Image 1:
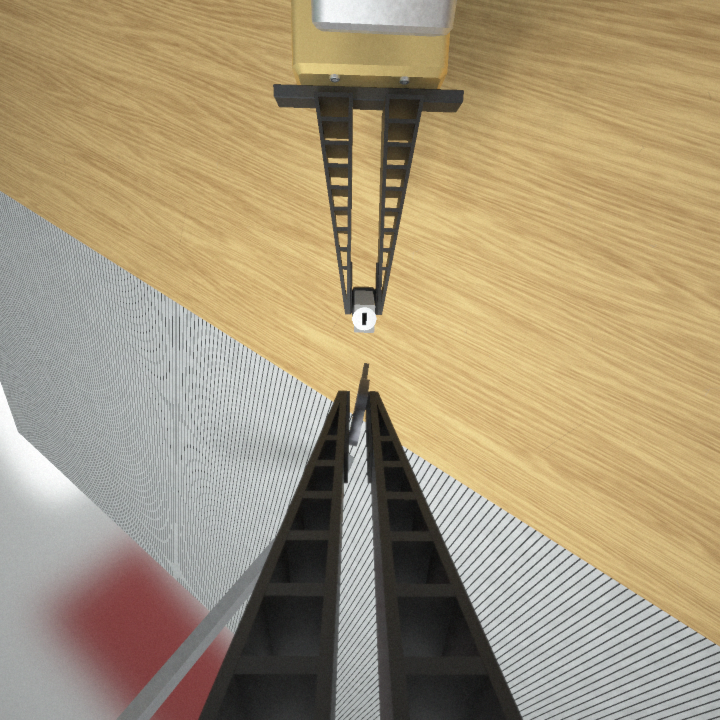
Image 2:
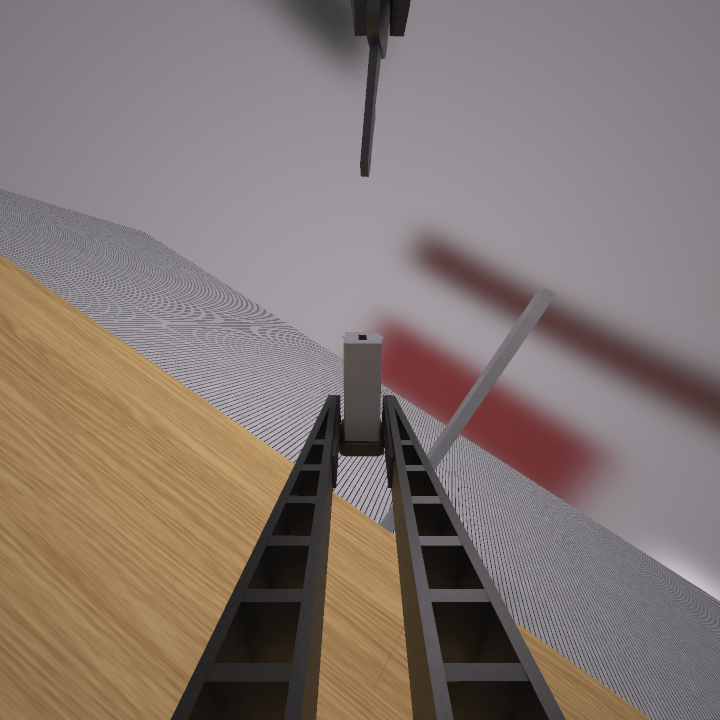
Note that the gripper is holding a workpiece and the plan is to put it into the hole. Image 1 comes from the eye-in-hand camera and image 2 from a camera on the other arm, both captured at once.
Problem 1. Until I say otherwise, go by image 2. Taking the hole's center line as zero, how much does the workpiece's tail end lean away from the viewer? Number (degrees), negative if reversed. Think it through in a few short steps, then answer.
If it were straight, the workpiece would be seen about 100° from end-on
It's seen about 96° from end-on
Its tail end leans 100 - 96 = 4° toward the viewer, so its leading end points away from the viewer
So: -4
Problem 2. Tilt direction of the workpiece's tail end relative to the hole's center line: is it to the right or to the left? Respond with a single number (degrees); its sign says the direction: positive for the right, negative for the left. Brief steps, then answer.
Leading end at (364, 176)
30 mm back along its center line: (375, 48)
If it were straight, that would be at (366, 52)
The difference has a component of 9.6 px to the right
At about 3.81 px/mm, that's 9.6 / 3.81 = 2.5 mm
Its tail end leans asin(2.5 / 30) = 5° that way, so its leading end points to the left
So: 5
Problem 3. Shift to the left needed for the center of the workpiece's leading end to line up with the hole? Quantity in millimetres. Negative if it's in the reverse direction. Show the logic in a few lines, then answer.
Leading end at (364, 176), hole at (362, 337)
Gap along the axis ≈ 45.9 mm
Pushed straight in, it lands at (362, 332)
Its miss has a component of 0.3 px to the right
Scale that way ≈ 3.18 px/mm
Offset = 0.3 / 3.18 = 0.1 mm
So: 0.1
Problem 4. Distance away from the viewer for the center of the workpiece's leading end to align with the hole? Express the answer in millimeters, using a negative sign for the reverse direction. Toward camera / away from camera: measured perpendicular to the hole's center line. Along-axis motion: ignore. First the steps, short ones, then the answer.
Image 2: leading end at (364, 176), hole at (362, 337)
Image 1: leading end at (365, 367), hole at (364, 319)
Let g be the gap along the axis, d the offset away from image 2's camera, and s the offset to the right in image 2
s ≈ 0.1 mm
In image 2 it looks 46.3 mm out along the axis: 0.98 g + 0.22 d = 46.3
In image 1 it looks 20.8 mm out along the axis: 0.31 g + 0.95 d - 0.1 s = 20.8
Solving: g = 45.7 mm, d = 7.0 mm
So: -7.0
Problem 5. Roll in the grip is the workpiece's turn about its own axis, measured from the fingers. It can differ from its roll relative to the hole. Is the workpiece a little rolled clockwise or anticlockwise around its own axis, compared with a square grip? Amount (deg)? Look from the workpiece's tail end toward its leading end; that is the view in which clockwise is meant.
Clockwise, 10°
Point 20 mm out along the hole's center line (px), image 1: (365, 331)
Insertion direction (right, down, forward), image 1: [-0.01, -0.41, 0.91]
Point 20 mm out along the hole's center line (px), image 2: (363, 269)
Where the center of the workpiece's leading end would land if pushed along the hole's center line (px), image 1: (363, 331)
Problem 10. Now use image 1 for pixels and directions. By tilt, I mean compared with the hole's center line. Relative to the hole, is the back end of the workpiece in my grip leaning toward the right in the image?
No
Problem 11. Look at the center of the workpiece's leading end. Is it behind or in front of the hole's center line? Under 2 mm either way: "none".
Behind
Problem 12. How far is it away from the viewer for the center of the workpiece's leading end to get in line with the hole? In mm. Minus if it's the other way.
-7.0
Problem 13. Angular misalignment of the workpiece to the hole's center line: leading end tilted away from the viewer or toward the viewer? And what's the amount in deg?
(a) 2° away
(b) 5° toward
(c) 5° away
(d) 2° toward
c
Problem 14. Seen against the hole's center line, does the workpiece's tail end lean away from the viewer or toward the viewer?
Toward
